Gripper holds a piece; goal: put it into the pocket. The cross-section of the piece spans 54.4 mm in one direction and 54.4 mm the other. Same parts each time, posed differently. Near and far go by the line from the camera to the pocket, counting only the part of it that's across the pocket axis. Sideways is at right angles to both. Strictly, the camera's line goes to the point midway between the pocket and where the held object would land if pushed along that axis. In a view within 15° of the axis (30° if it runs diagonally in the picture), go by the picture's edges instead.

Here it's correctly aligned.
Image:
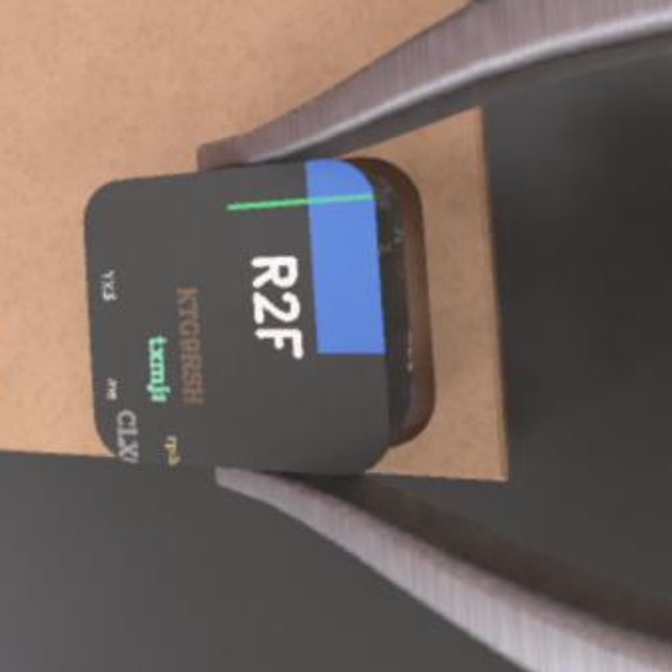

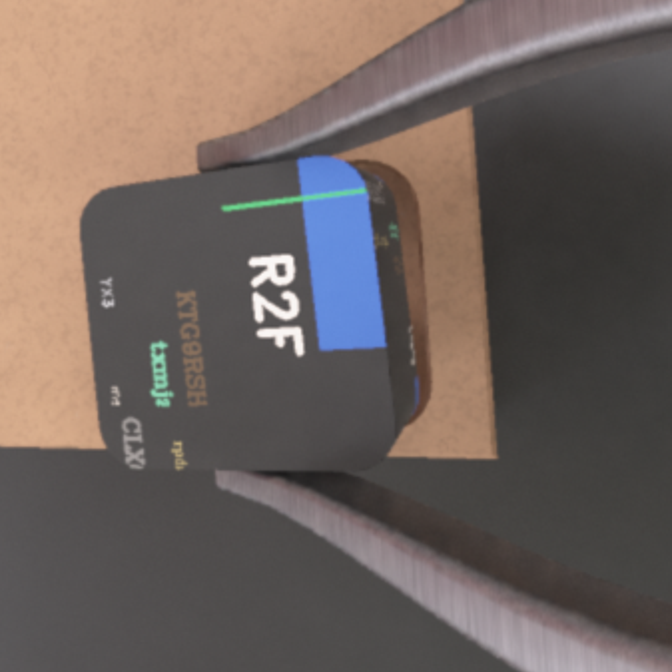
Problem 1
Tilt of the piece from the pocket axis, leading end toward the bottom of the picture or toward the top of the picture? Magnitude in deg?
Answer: Down, 1.5 degrees

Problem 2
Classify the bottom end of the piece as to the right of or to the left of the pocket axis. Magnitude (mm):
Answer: 0.0 mm

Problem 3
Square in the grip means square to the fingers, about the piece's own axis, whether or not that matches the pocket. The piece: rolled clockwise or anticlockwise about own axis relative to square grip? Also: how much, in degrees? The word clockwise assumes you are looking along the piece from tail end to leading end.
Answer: Anticlockwise, 2.9 degrees

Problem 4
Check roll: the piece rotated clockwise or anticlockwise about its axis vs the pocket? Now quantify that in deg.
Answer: Anticlockwise, 2.9 degrees
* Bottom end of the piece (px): (275, 305)

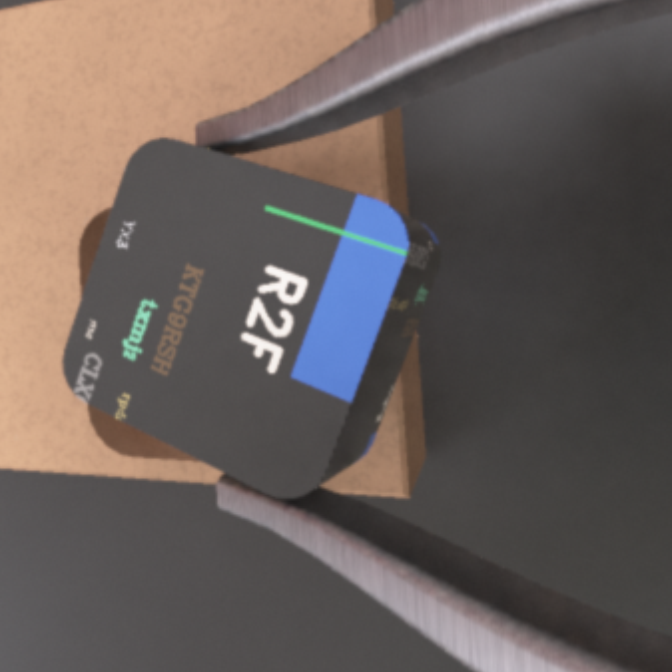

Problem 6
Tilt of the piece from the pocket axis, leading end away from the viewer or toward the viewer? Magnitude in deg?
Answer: Toward, 1.6 degrees

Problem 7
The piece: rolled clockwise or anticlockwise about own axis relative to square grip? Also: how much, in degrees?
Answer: Clockwise, 22.3 degrees

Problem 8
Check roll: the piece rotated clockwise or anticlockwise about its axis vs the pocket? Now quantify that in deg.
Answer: Clockwise, 22.4 degrees
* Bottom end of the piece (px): (280, 309)

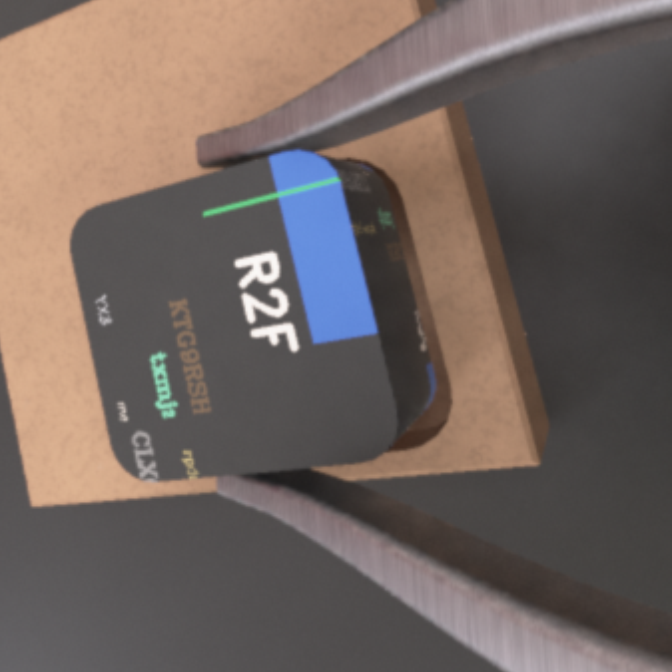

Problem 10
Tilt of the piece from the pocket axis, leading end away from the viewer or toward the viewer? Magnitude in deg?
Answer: 0.0 degrees

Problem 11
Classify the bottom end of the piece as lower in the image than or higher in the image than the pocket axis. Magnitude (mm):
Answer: Higher, 2.3 mm

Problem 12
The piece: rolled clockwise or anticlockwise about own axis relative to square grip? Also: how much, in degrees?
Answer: Anticlockwise, 9.6 degrees

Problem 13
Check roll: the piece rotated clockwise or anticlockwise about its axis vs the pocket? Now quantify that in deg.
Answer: 0.0 degrees
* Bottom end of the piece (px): (282, 306)

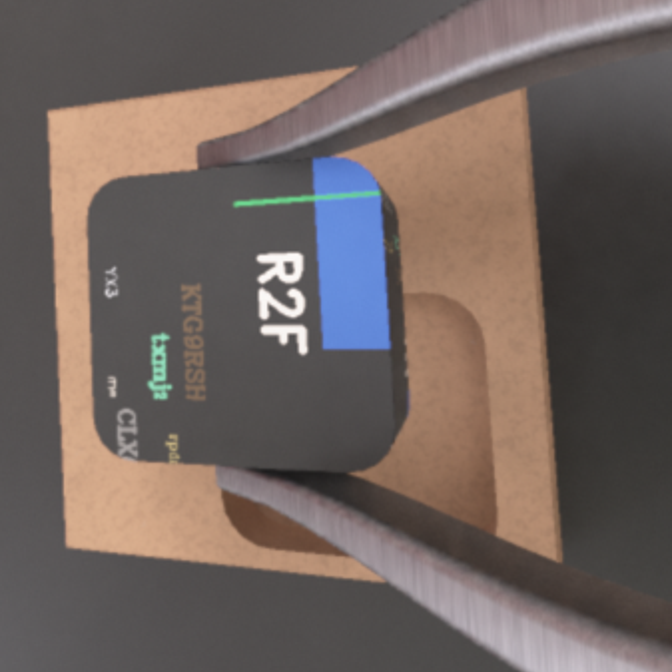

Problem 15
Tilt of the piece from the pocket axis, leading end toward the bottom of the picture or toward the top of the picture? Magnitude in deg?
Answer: Down, 2.0 degrees

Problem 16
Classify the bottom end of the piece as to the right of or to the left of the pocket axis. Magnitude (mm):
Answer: Left, 11.6 mm

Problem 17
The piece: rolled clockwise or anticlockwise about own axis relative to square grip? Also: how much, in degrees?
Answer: Clockwise, 0.1 degrees

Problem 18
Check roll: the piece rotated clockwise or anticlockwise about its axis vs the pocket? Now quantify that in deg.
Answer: 0.0 degrees
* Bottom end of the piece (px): (271, 312)
